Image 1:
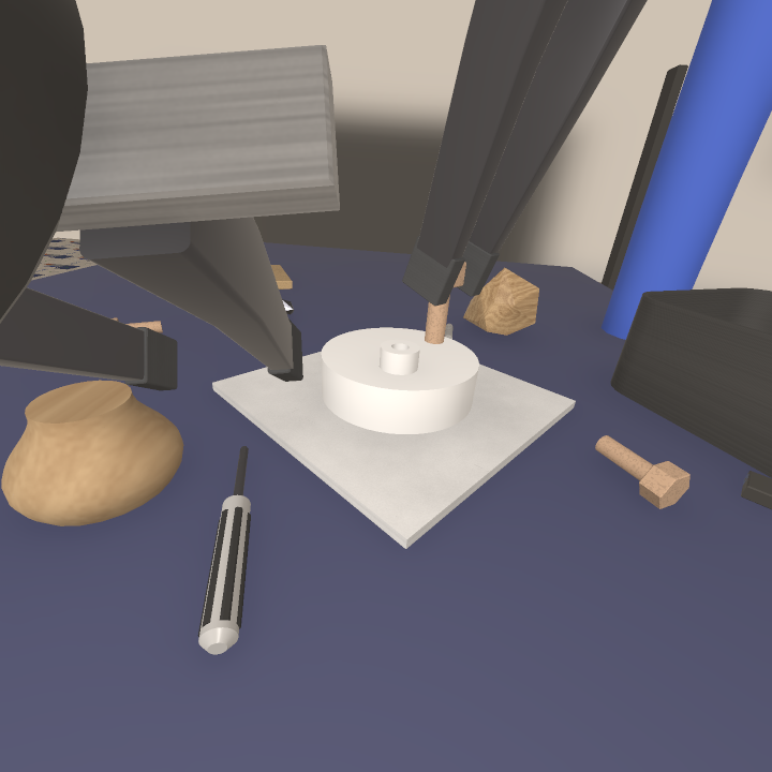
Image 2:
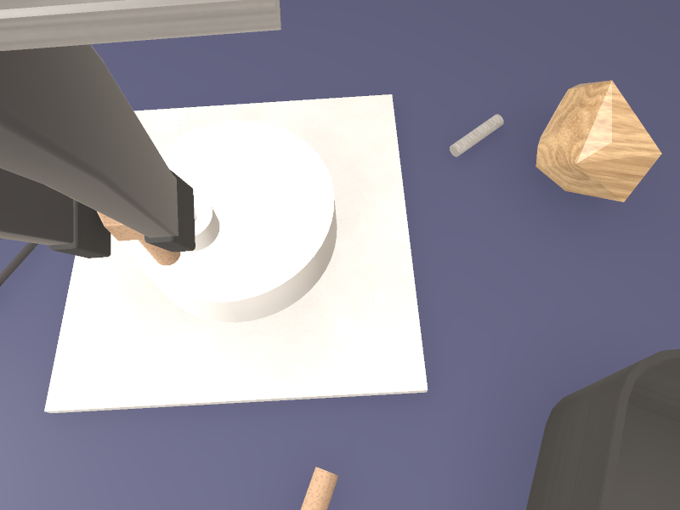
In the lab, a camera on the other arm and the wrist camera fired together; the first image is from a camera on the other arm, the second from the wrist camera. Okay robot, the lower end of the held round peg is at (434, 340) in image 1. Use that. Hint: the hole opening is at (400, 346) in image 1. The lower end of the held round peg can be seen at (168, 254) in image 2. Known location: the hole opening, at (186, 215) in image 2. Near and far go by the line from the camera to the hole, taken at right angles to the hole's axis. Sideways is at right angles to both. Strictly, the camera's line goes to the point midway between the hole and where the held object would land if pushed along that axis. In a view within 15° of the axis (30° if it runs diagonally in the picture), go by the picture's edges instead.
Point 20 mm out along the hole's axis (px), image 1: (403, 313)
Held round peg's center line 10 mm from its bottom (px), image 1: (436, 322)
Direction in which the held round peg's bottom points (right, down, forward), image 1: [-0.06, 0.89, 0.46]
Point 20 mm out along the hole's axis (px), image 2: (170, 190)
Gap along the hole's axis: 11.7 mm
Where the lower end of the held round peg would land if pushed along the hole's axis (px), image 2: (177, 266)
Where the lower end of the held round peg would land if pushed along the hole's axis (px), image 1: (431, 361)
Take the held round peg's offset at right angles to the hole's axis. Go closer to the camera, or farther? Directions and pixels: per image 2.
Farther.
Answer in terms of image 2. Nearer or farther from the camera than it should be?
nearer
